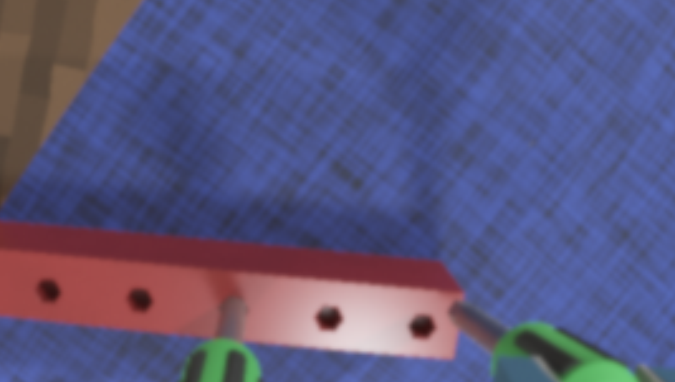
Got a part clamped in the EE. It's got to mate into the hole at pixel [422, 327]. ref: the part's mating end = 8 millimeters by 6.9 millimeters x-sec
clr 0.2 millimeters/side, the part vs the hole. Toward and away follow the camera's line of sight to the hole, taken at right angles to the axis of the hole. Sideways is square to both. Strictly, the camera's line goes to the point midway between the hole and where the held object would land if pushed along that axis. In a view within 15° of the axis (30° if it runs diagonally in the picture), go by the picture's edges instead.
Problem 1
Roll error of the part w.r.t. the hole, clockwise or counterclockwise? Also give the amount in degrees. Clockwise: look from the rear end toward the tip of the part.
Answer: 0°
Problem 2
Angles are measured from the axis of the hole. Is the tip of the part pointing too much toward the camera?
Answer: No
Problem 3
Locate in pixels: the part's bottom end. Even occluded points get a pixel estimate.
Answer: [459, 312]
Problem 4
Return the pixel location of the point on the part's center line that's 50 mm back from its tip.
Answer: [513, 351]
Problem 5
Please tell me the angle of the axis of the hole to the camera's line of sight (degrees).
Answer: 21°
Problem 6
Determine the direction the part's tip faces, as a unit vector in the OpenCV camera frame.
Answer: [0.02, -0.13, 0.99]
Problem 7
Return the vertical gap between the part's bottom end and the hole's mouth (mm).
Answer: 10.7 mm
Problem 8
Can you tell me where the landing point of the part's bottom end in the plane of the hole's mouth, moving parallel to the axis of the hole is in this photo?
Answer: [452, 301]
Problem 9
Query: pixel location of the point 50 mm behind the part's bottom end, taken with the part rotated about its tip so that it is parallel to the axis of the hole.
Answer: [501, 377]
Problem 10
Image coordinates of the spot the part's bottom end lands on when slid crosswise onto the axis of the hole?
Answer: [428, 338]
